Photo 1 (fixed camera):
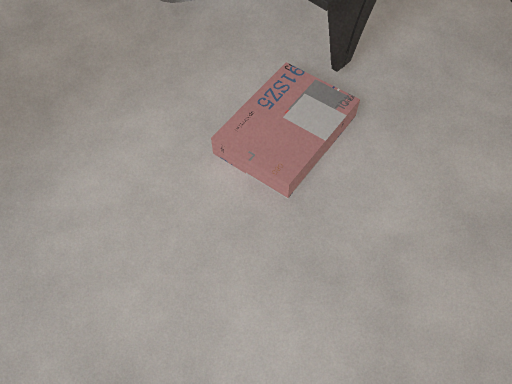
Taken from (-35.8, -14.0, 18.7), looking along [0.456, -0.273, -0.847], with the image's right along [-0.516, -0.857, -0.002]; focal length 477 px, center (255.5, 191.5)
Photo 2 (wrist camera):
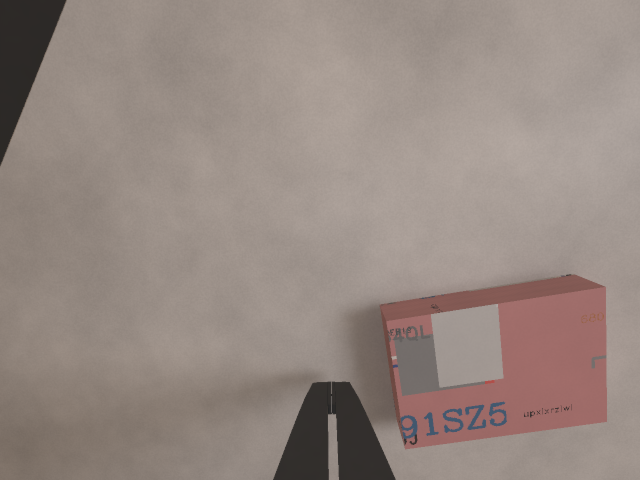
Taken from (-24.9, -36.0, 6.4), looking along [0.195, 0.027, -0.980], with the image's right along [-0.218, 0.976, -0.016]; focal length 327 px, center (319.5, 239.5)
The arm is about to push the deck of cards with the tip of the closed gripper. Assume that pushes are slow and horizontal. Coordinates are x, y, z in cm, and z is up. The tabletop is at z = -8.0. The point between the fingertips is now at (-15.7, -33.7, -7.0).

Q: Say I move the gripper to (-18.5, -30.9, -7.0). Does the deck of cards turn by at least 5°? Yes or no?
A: Yes
